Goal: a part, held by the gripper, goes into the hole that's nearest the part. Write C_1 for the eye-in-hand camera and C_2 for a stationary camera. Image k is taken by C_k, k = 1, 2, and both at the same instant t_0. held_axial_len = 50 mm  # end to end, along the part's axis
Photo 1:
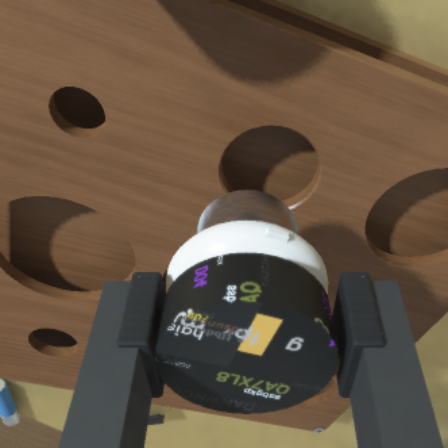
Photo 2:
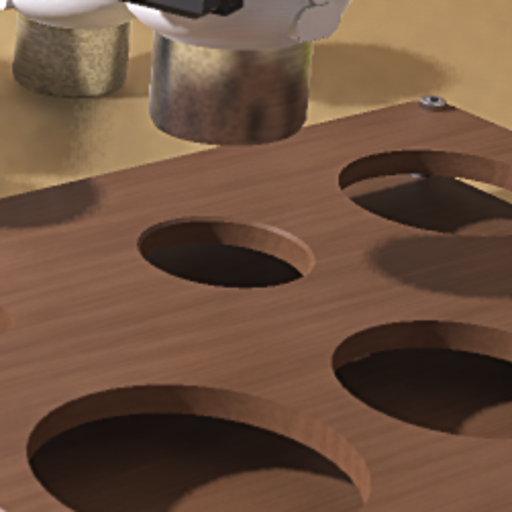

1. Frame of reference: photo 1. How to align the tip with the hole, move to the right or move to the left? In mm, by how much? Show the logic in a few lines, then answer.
Tip at (247, 230), hole at (270, 172)
Gap along the axis ≈ 29.2 mm
Pushed straight in, it lands at (248, 173)
Its miss has a component of 22.1 px to the left
Scale that way ≈ 2.94 px/mm
Offset = 22.1 / 2.94 = 7.5 mm
So: right, 7.5 mm
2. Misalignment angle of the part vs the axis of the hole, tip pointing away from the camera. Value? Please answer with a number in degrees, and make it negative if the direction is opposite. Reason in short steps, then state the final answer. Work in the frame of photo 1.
Tip at (247, 230)
30 mm back along its center line: (246, 302)
If it were straight, that would be at (247, 307)
The difference has a component of 4.7 px nearer to the camera
At about 2.53 px/mm, that's 4.7 / 2.53 = 1.9 mm
Its rear end leans asin(1.9 / 30) = 4° that way, so its tip points further from the camera
So: 4
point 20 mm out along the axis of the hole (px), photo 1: (271, 210)
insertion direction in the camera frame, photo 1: [0.00, -0.73, 0.68]
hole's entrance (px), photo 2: (225, 251)
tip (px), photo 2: (227, 121)
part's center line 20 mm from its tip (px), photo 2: (234, 17)
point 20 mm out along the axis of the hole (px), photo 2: (238, 155)
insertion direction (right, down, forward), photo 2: [-0.03, 0.84, 0.53]
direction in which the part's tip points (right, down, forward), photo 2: [0.02, 0.86, 0.50]
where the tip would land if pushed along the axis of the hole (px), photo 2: (208, 263)
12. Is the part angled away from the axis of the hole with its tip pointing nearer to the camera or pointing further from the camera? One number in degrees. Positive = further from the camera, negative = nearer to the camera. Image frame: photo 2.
-1
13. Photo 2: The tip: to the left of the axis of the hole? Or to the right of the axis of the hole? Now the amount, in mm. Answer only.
left, 3.1 mm
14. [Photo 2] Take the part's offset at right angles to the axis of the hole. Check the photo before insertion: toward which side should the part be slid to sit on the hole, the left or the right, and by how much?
The right, 3.1 mm
